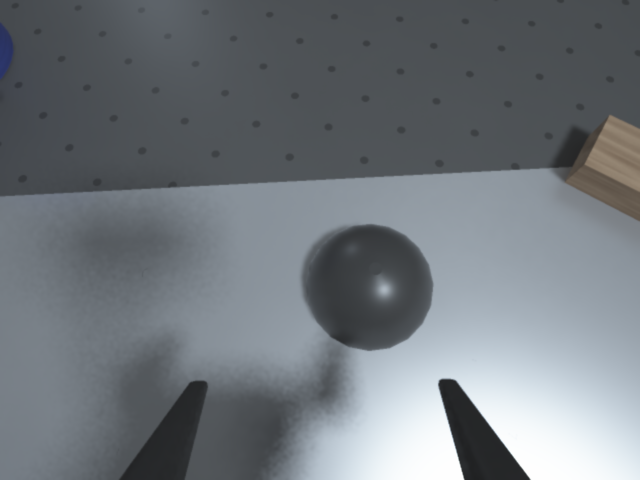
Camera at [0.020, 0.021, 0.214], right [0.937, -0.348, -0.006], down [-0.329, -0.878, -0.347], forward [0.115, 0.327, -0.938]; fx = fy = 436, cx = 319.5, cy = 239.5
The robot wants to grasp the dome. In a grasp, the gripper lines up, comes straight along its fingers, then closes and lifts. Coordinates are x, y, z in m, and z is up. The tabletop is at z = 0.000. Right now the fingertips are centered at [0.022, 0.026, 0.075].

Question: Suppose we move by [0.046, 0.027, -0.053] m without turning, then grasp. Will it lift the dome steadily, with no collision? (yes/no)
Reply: no

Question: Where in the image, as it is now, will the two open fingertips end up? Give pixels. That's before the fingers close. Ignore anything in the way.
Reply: [320, 292] and [476, 291]
